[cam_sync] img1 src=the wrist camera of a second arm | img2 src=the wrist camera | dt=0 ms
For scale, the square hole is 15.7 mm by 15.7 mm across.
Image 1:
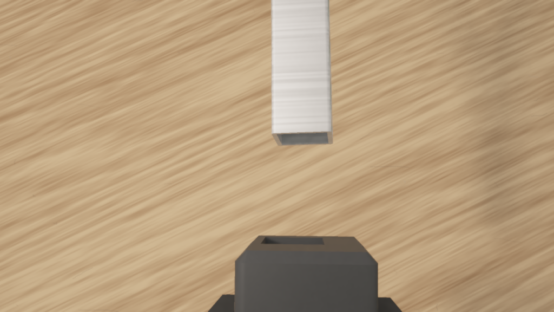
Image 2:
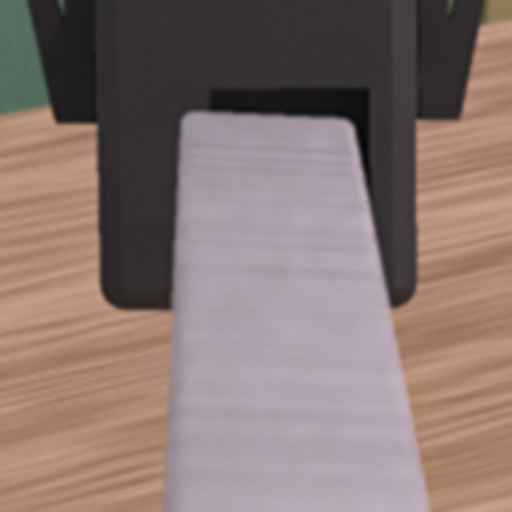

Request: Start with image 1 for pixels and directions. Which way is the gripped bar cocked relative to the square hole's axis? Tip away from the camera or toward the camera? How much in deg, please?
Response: toward, 8.6°

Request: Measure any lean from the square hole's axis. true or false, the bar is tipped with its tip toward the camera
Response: true

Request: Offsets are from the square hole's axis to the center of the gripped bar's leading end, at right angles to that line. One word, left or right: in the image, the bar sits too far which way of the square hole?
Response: right

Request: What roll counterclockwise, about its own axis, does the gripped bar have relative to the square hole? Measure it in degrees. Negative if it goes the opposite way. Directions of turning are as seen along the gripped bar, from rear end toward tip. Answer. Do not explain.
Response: -3.7

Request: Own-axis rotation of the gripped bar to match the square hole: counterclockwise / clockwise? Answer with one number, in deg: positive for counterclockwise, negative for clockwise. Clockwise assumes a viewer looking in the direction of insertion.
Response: 3.7

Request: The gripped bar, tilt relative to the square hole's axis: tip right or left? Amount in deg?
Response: right, 1.1°

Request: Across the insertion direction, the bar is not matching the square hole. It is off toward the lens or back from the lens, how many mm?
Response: Toward the lens, 1.4 mm.

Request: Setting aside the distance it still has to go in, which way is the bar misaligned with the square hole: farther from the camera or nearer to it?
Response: Nearer
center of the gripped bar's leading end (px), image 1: (303, 138)
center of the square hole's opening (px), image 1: (293, 240)
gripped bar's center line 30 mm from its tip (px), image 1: (301, 30)
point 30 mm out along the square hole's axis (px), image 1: (293, 125)
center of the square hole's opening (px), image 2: (290, 167)
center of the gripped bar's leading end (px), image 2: (263, 197)
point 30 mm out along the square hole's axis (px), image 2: (293, 219)
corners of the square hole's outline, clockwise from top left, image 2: (209, 89), (369, 87), (371, 244), (211, 246)
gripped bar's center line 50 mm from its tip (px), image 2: (278, 423)
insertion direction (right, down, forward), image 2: [0.05, -0.11, 0.99]
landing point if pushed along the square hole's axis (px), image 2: (264, 154)
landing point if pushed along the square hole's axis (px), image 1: (302, 241)

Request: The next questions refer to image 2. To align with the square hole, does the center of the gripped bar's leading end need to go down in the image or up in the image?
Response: down
